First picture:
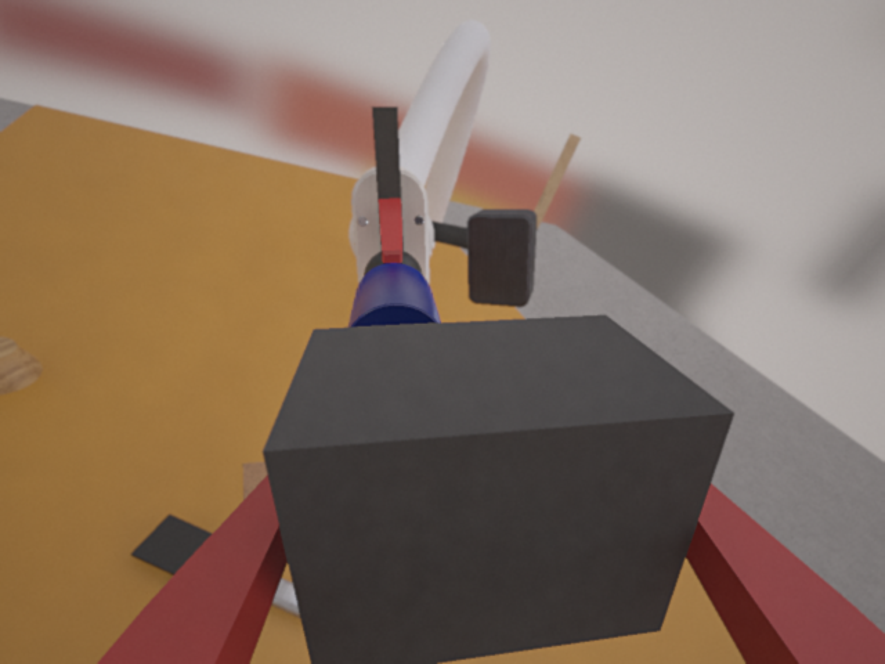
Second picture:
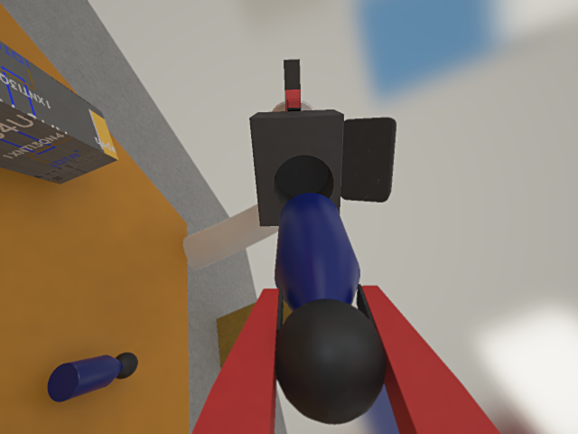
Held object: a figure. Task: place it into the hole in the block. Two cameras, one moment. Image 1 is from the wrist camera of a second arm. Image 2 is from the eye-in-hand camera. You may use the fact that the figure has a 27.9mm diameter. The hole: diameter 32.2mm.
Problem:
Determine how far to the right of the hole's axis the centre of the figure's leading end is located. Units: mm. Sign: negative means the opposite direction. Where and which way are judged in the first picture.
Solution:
-9
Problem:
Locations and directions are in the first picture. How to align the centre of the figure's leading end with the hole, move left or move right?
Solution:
Right
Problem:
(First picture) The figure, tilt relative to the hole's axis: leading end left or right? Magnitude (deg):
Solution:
0°
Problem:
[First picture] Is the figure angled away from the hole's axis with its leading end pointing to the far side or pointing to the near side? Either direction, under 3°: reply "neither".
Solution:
neither
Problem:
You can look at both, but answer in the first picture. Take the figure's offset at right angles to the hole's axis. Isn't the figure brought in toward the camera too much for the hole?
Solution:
Yes
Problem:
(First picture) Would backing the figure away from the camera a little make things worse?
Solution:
No
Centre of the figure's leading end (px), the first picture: [396, 352]
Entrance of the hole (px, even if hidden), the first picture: [439, 407]
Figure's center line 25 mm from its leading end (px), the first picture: [395, 318]
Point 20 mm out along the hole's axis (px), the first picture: [431, 364]
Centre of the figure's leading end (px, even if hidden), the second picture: [309, 220]
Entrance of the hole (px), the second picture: [303, 185]
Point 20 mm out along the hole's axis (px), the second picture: [305, 199]
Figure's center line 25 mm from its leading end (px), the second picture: [313, 249]
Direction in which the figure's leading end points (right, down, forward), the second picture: [0.00, -0.43, 0.90]
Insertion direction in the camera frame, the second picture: [0.00, -0.43, 0.90]
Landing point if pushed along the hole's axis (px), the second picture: [306, 200]
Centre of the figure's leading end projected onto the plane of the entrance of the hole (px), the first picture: [398, 404]
